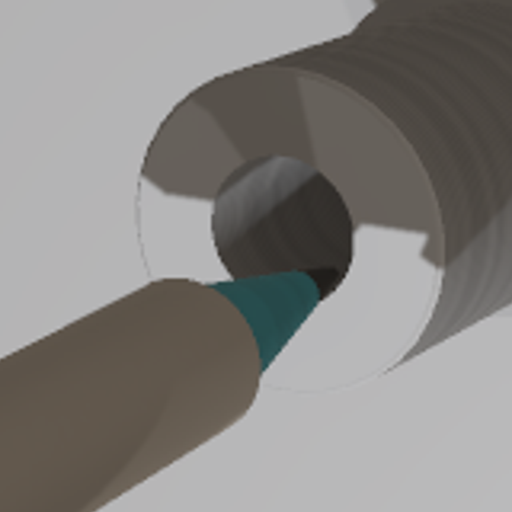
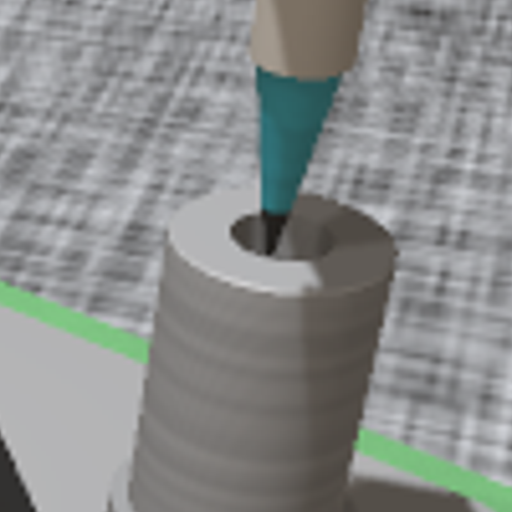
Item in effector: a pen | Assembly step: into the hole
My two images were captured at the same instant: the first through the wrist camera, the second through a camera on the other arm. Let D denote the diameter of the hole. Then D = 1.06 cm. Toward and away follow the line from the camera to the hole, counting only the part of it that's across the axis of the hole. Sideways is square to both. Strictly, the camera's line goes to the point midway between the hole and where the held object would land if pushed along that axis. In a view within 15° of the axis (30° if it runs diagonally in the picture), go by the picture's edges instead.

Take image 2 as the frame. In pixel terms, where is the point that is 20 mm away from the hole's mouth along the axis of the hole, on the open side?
x=316, y=53

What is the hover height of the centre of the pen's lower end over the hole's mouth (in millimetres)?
0.2 mm

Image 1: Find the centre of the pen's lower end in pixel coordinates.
x=332, y=273

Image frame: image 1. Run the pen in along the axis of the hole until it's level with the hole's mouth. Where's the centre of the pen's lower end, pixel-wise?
x=333, y=273

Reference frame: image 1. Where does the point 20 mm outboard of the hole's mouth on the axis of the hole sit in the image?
x=136, y=294

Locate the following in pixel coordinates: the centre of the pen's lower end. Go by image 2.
x=269, y=253

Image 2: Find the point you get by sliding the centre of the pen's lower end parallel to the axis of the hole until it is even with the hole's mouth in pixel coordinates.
x=268, y=254

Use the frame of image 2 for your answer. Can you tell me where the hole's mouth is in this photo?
x=282, y=236

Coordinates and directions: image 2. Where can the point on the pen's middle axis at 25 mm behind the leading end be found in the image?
x=307, y=21

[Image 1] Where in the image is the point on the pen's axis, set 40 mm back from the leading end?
x=35, y=441

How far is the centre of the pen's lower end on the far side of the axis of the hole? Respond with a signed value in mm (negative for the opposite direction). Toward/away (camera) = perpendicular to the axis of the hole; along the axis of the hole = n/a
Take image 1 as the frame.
-2.1

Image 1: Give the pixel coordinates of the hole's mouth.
x=281, y=231

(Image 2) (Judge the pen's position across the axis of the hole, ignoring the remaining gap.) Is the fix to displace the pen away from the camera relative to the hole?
Yes

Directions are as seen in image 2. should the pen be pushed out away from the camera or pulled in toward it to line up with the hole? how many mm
pushed out away from the camera, 4.3 mm
